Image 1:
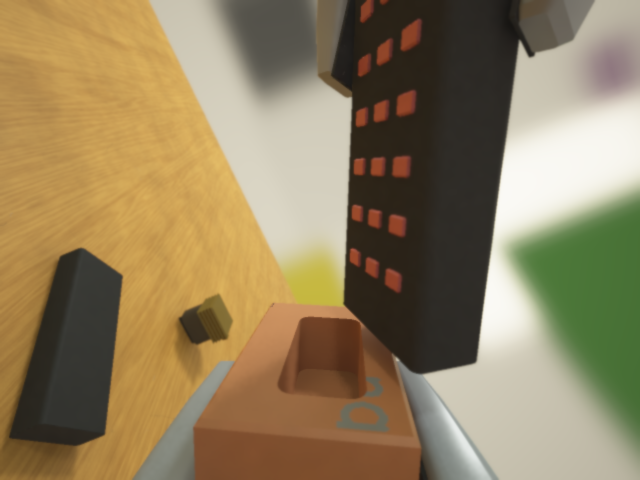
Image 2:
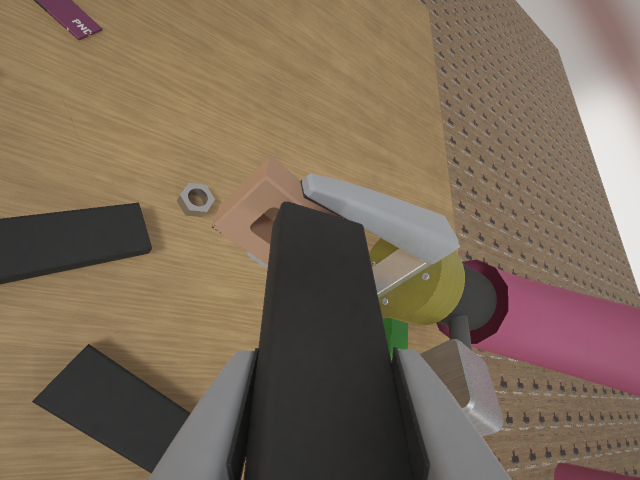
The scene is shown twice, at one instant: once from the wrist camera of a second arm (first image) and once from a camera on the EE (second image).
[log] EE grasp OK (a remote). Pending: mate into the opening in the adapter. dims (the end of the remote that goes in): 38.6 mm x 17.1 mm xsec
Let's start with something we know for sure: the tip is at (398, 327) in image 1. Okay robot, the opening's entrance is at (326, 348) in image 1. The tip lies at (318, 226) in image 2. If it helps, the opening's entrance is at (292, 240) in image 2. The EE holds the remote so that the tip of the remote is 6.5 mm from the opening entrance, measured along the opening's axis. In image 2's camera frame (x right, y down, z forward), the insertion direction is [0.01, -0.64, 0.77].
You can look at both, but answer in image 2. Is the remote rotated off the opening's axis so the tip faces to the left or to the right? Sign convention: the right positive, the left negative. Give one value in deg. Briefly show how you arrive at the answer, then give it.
Tip at (318, 226)
50 mm back along its center line: (322, 323)
If it were straight, that would be at (317, 321)
The difference has a component of 5.4 px to the right
At about 3.02 px/mm, that's 5.4 / 3.02 = 1.8 mm
Its back end leans asin(1.8 / 50) = 2° that way, so its tip points to the left
Answer: -2
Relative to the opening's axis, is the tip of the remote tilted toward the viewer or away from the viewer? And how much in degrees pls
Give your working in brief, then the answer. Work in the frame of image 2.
If it were straight, the remote would be seen about 38° from end-on
It's seen about 40° from end-on
Its back end leans 40 - 38 = 2° away from the viewer, so its tip points toward the viewer
Answer: toward, 2°
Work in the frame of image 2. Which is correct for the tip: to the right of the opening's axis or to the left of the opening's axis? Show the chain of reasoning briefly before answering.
Tip at (318, 226), opening at (292, 240)
Gap along the axis ≈ 6.5 mm
Pushed straight in, it lands at (318, 218)
Its miss has a component of 24.6 px to the right
Scale that way ≈ 2.11 px/mm
Offset = 24.6 / 2.11 = 11.7 mm
Answer: right
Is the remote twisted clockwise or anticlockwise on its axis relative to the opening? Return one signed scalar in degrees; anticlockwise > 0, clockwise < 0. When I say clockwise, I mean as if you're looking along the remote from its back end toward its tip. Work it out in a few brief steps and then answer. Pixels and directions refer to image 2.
Across its tip, its midline runs from (276, 214) to (357, 238)
Matched to the opening, that would run from (286, 202) to (346, 248)
So it's rolled about 24° anticlockwise
Answer: 24
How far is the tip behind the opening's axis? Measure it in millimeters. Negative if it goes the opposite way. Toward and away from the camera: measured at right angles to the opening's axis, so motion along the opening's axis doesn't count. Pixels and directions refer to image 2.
-14.7
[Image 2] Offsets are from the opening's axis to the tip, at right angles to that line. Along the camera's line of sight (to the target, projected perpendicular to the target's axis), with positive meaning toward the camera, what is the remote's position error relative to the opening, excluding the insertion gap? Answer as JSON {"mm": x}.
{"mm": 14.7}
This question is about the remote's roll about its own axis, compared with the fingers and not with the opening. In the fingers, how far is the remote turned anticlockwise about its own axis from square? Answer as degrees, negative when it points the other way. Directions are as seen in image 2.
-24
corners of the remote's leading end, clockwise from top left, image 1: (340, 302), (389, 297), (482, 363), (414, 377)
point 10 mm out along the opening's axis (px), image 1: (327, 312)
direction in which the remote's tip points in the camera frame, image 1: [-0.02, 0.98, 0.20]
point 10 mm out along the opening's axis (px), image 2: (291, 254)
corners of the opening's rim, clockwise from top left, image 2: (246, 228), (273, 204), (335, 252), (308, 271)
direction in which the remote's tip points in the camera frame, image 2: [-0.02, -0.66, 0.75]
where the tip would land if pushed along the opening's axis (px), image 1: (397, 350)
